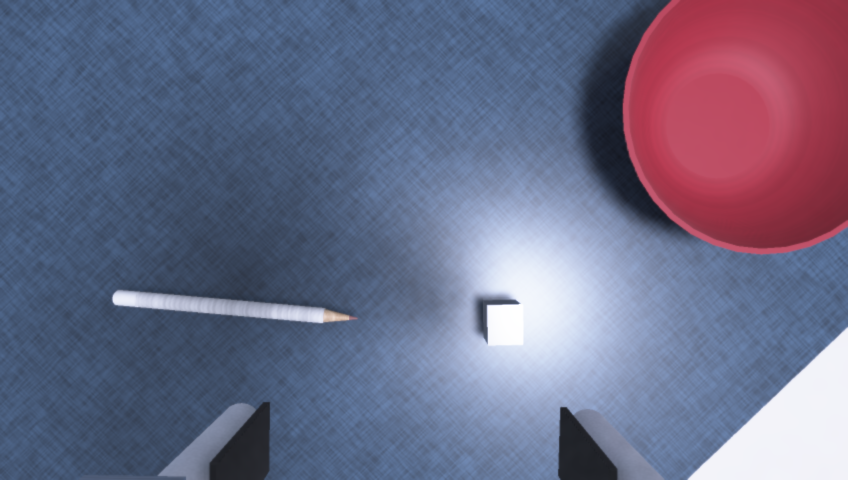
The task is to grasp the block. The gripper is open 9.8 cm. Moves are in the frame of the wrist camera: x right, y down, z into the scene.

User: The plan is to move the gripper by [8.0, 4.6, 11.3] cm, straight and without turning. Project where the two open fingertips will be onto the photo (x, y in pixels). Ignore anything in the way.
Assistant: [471, 430] and [636, 433]

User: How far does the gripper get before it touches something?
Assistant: All the way

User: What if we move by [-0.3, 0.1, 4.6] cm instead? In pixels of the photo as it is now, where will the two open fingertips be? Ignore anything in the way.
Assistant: [299, 393] and [521, 397]

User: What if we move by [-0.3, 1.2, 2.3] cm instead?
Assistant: [281, 442] and [532, 446]
